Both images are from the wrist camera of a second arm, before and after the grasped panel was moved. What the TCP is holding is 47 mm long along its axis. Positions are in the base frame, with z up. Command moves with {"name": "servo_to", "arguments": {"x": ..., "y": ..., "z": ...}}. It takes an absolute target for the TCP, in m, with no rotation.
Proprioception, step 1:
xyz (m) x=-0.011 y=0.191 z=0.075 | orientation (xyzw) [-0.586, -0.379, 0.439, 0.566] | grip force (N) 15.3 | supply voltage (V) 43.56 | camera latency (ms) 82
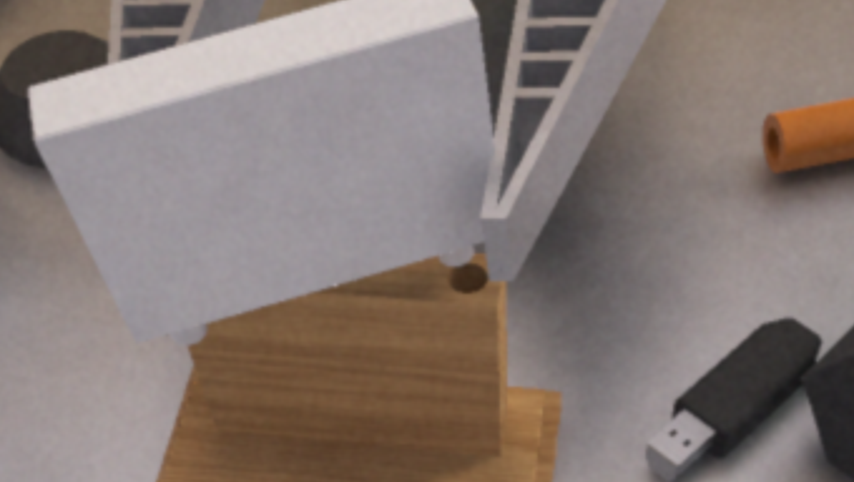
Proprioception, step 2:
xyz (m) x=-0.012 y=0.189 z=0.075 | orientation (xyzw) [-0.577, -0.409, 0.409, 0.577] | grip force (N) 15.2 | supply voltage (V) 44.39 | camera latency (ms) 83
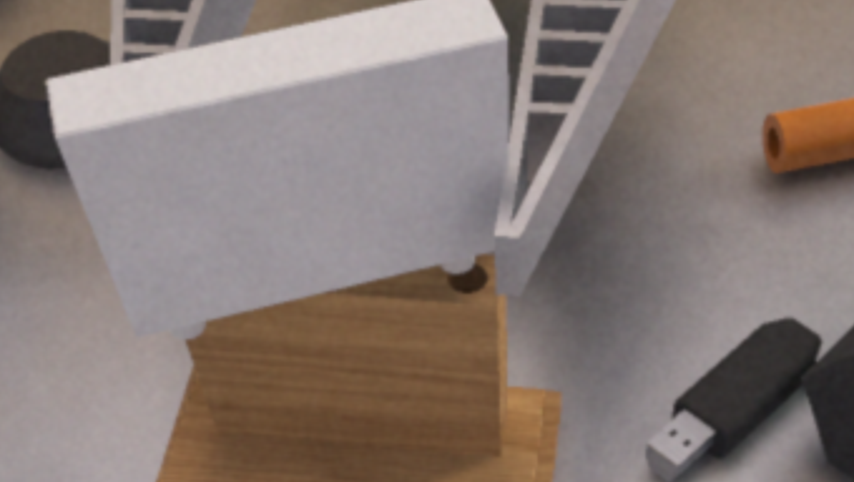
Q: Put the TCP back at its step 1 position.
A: {"name": "servo_to", "arguments": {"x": -0.011, "y": 0.191, "z": 0.075}}
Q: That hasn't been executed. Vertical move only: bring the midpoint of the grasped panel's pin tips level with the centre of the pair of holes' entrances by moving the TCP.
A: {"name": "servo_to", "arguments": {"x": -0.012, "y": 0.189, "z": 0.073}}
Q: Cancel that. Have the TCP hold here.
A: {"name": "servo_to", "arguments": {"x": -0.012, "y": 0.189, "z": 0.075}}
